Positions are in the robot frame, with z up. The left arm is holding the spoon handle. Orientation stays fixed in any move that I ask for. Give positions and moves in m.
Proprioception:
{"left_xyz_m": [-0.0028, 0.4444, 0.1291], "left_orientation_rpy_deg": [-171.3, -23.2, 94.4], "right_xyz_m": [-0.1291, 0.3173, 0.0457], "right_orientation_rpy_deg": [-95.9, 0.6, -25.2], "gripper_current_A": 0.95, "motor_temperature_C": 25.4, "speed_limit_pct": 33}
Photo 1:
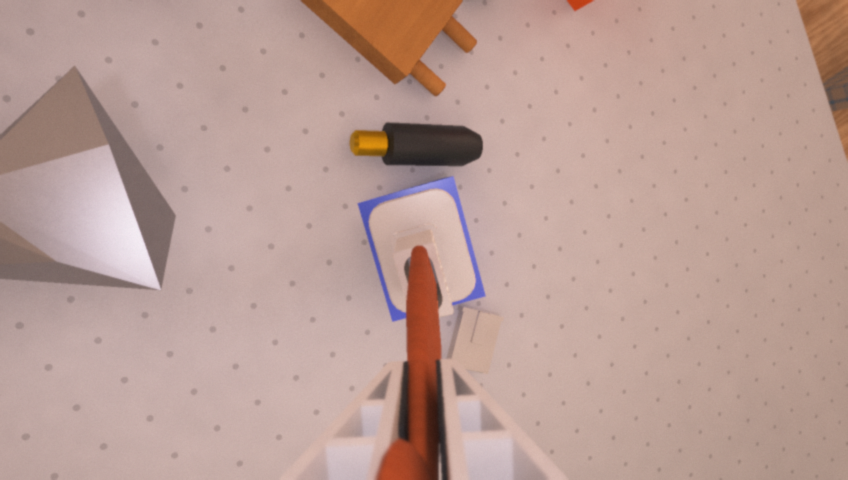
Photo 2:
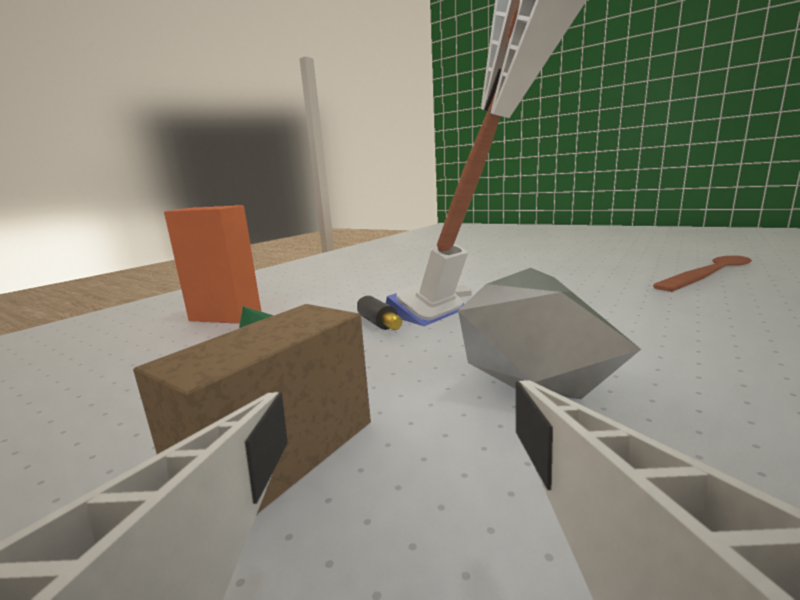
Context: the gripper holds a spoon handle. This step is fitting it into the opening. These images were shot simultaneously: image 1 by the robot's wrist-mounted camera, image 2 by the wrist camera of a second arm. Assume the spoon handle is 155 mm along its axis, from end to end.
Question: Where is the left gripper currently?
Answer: [-0.0028, 0.4444, 0.1291]
